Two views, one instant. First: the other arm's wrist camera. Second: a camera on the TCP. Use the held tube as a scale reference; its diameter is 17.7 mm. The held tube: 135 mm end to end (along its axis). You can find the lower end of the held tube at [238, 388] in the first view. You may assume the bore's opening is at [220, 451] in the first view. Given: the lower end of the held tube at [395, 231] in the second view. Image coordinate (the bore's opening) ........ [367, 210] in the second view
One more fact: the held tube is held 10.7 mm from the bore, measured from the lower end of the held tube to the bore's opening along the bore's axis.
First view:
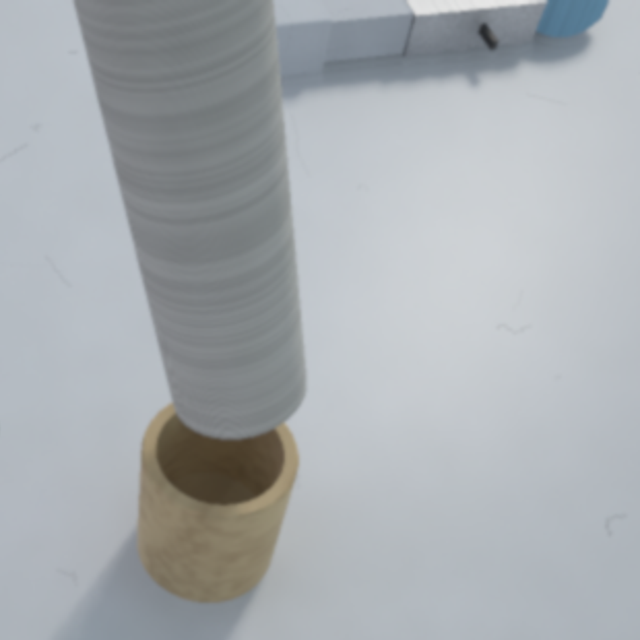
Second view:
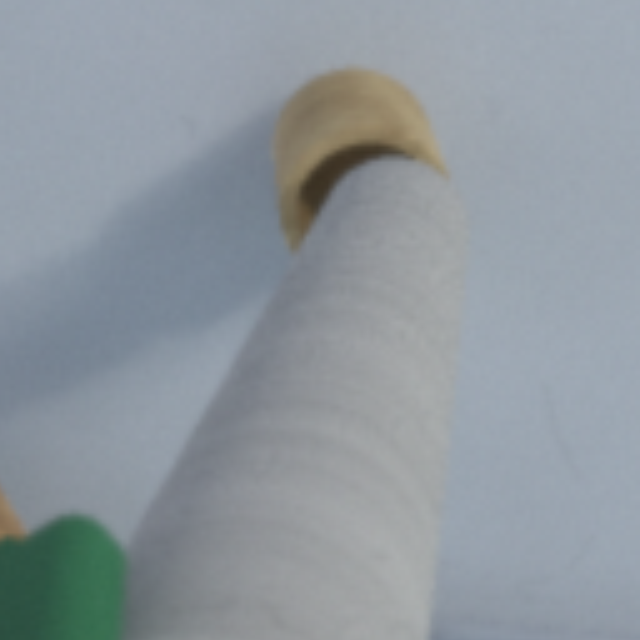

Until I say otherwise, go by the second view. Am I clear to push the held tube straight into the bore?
Not yet. Tilt the held tube's tail end 6° right and 13° farther from the camera, pivoting on its tip. Move the held tube 2.7 mm left and 1.0 mm farther from the camera. Then slide it straight in.
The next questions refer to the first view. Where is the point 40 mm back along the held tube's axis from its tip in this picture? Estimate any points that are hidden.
[190, 101]
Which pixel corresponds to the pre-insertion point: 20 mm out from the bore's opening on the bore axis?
[236, 354]
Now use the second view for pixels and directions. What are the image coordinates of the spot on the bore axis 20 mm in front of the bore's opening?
[382, 275]
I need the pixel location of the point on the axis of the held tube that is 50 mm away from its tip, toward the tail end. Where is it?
[361, 336]
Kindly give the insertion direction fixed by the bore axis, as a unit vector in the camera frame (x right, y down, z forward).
[0.04, -0.48, 0.87]
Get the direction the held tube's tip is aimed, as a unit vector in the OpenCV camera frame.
[0.21, -0.31, 0.93]
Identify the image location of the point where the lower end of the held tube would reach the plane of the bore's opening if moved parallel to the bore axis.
[386, 198]
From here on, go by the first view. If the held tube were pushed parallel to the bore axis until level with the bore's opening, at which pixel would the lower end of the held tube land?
[230, 437]
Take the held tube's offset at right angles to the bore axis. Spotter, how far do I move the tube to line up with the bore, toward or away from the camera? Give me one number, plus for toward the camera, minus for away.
+2.6 mm
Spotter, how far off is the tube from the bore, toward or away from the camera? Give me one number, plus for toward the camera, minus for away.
-2.6 mm
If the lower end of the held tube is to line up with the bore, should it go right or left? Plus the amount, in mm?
Left, 1.0 mm
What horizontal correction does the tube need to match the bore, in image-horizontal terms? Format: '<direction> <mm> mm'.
left 1.0 mm
